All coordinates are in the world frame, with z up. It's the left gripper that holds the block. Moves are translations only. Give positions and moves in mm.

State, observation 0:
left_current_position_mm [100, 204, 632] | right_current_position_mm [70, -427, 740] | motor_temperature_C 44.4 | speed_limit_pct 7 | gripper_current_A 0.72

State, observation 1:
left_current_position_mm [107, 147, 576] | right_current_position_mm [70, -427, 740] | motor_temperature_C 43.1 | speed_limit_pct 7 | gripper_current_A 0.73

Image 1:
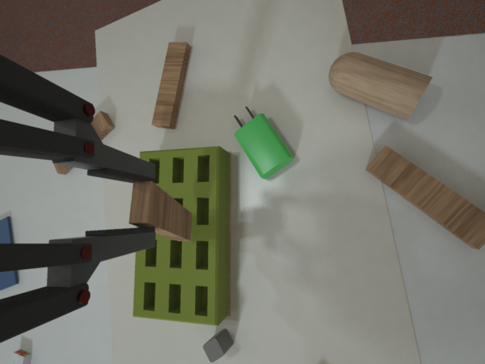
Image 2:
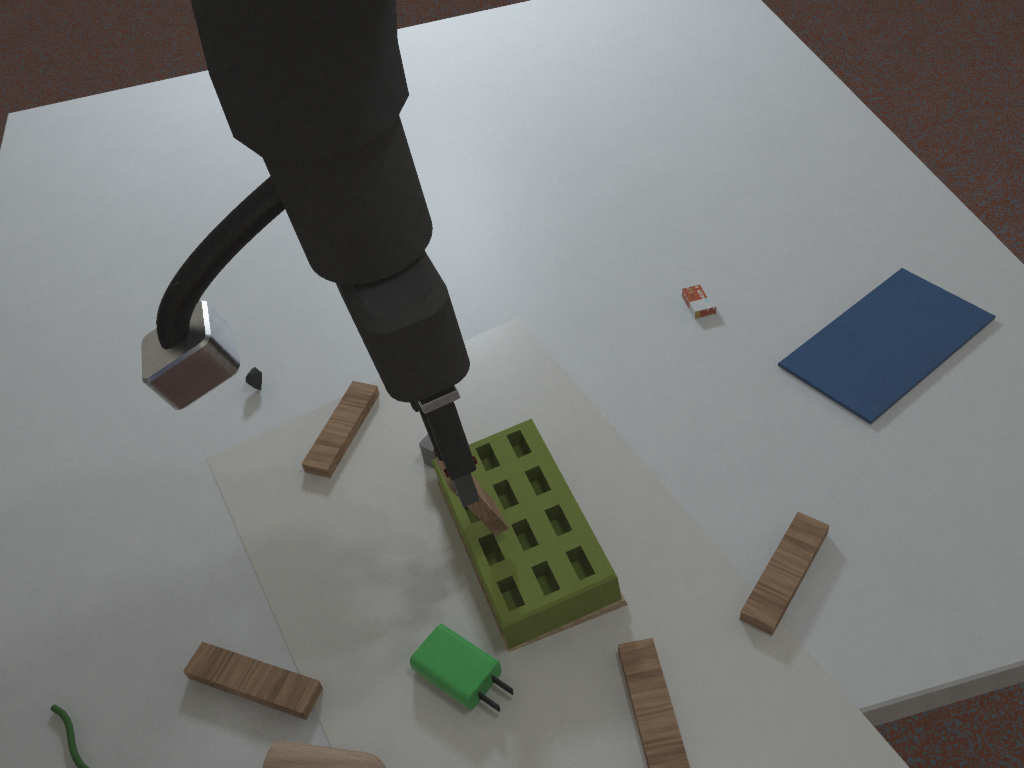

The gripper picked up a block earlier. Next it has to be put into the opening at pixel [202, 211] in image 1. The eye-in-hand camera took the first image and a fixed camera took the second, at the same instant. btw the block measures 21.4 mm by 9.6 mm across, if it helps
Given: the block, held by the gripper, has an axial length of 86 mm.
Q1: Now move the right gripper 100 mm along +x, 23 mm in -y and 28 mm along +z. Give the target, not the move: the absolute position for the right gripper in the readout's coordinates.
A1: [170, -450, 768]

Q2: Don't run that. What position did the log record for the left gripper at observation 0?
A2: [100, 204, 632]
